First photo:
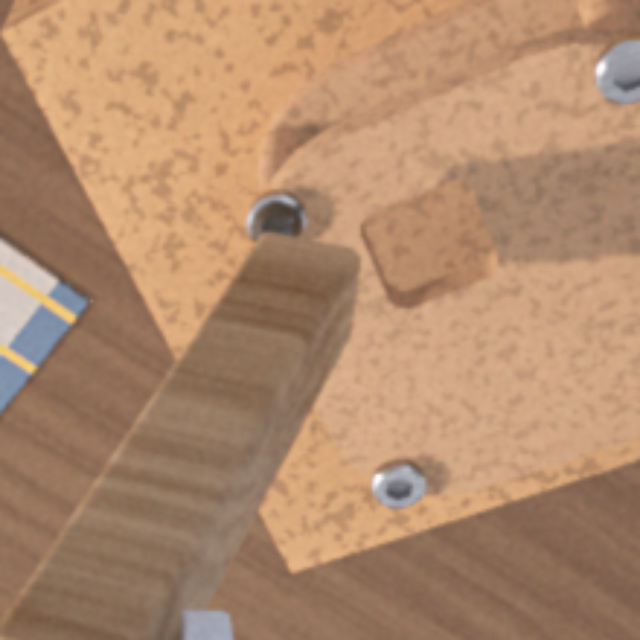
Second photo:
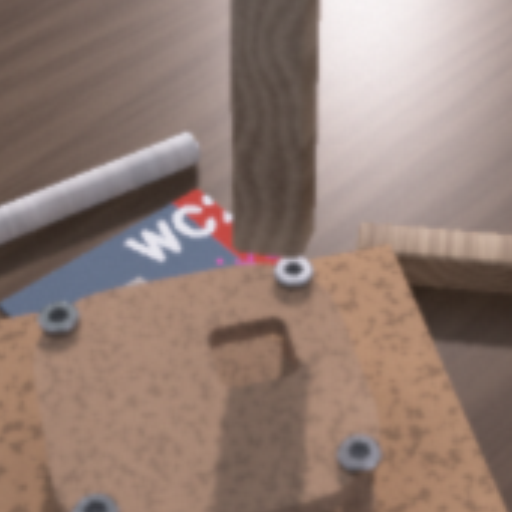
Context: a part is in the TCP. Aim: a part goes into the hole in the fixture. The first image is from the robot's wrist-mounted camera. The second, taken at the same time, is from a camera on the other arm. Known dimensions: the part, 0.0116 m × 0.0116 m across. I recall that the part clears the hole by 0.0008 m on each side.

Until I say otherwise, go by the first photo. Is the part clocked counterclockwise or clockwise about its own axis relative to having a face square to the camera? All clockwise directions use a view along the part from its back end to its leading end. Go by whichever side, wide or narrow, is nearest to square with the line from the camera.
counterclockwise

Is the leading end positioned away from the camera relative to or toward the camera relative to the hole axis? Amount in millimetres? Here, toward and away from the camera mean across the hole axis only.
2.8 mm toward

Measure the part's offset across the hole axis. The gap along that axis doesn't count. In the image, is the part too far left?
Yes

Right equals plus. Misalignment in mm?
-13.8 mm

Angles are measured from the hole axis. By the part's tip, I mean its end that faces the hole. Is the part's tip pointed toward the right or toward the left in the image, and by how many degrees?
Toward the right, 16°

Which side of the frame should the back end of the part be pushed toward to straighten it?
Right

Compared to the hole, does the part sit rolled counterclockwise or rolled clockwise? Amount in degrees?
28 degrees clockwise

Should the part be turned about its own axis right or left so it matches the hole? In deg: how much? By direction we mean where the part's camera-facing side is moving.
28 degrees left
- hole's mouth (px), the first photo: (429, 246)
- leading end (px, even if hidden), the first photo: (306, 285)
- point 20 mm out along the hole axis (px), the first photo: (439, 333)
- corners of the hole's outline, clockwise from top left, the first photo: (354, 220), (466, 173), (503, 272), (394, 314)
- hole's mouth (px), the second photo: (253, 351)
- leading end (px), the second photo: (274, 241)
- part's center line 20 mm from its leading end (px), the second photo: (275, 128)
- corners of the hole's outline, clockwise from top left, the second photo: (204, 330), (282, 314), (302, 373), (222, 390)
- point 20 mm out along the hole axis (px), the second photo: (247, 265)
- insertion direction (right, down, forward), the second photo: [-0.02, 0.69, 0.72]
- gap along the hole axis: 11.8 mm
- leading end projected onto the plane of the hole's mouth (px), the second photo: (276, 290)
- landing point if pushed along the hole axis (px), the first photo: (307, 237)

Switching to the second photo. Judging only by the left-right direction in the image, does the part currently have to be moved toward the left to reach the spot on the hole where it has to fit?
Yes

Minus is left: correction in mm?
-4.3 mm
